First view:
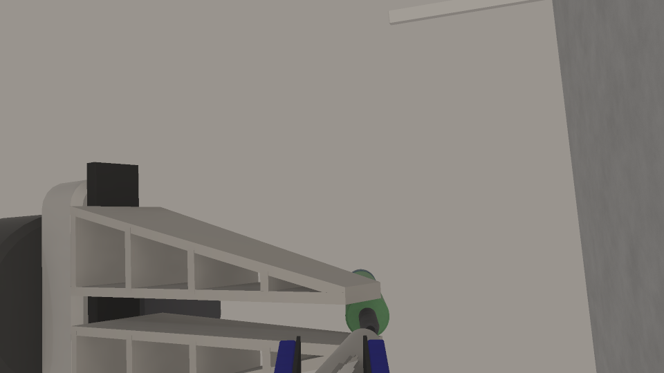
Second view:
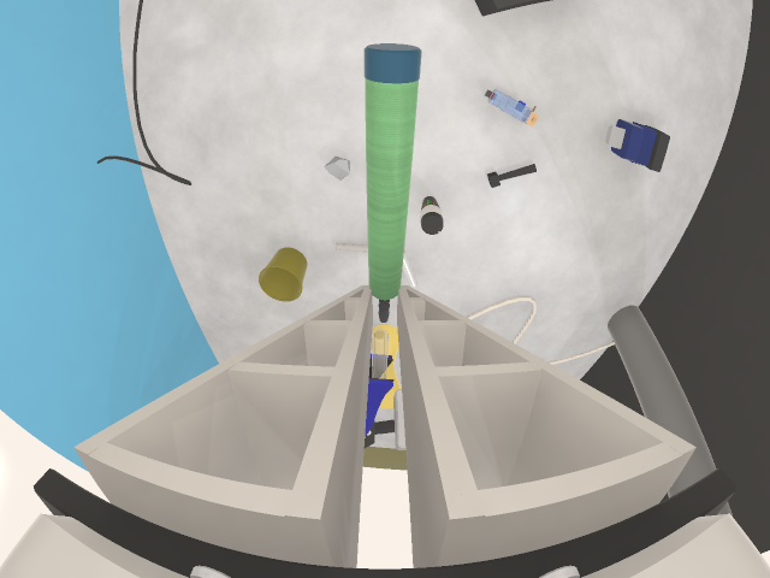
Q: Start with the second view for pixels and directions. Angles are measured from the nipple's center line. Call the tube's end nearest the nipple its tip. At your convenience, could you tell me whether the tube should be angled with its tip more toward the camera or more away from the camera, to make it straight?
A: Toward

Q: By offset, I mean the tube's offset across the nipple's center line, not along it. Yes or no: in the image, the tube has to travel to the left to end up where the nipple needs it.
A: No

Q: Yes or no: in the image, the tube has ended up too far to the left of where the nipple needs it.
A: Yes

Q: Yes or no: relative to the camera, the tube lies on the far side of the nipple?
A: No
